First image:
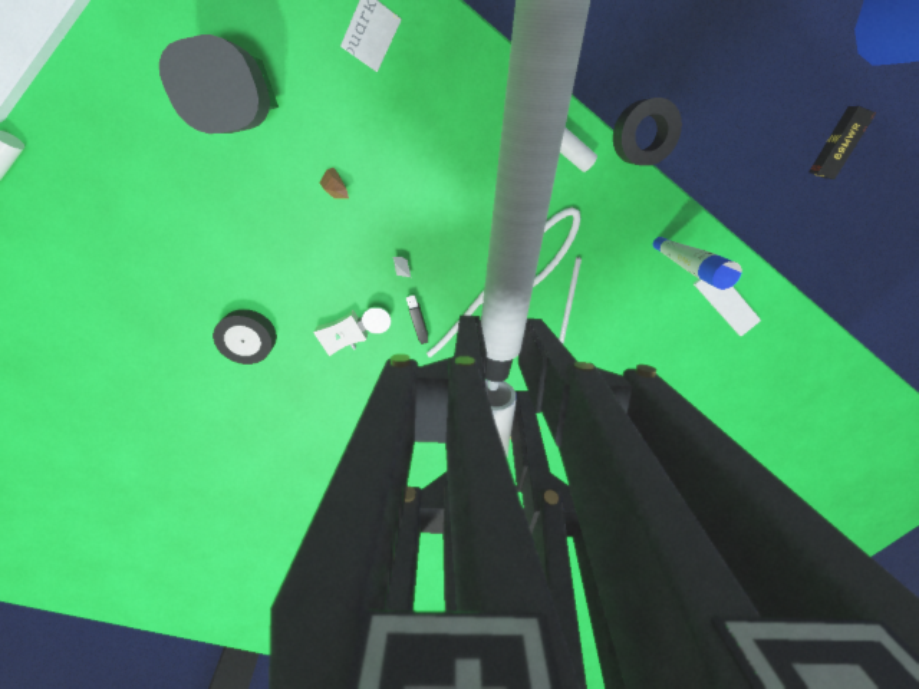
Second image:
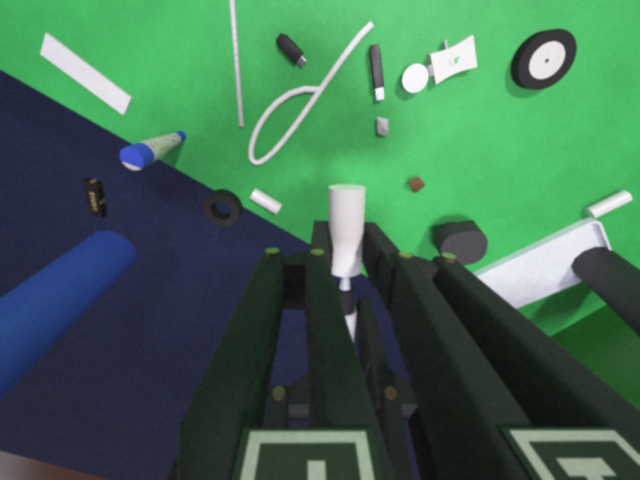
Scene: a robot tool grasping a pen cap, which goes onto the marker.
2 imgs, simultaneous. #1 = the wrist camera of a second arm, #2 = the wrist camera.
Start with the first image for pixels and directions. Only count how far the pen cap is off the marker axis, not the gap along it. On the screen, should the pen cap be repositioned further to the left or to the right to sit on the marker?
It should be repositioned further to the left.
